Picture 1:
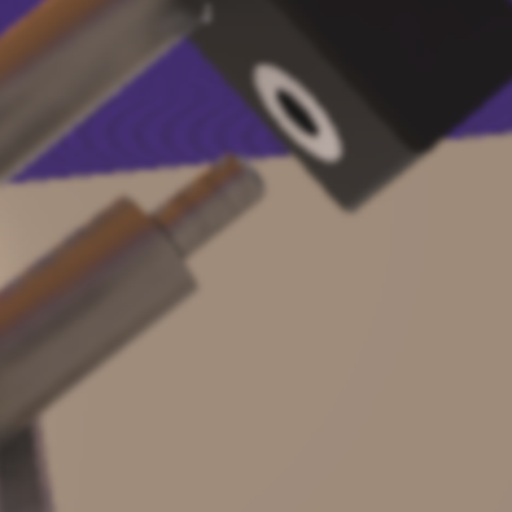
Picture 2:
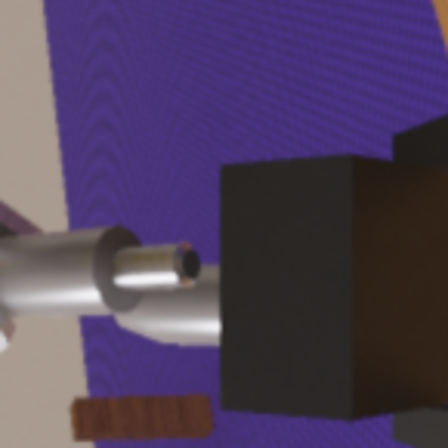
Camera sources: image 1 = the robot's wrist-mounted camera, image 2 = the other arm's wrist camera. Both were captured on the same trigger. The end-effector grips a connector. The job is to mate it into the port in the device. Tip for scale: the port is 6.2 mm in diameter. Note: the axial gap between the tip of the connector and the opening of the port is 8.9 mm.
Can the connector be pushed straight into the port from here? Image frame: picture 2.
No. Swing the connector's back end 2° up in the image and 2° closer to the camera, pivoting on its tip. Move the connector 5.2 mm down in the image and 1.8 mm farther from the camera. Then guide it straight in.
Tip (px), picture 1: (251, 171)
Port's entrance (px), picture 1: (297, 112)
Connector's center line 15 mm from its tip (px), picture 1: (125, 269)
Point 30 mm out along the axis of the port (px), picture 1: (65, 307)
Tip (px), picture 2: (191, 264)
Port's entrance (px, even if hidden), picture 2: (264, 307)
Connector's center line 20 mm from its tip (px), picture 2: (68, 273)
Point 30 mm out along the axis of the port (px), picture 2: (66, 305)
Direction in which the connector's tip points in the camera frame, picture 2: [0.69, -0.04, -0.73]
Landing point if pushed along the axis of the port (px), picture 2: (257, 263)
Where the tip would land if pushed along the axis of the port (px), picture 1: (321, 112)
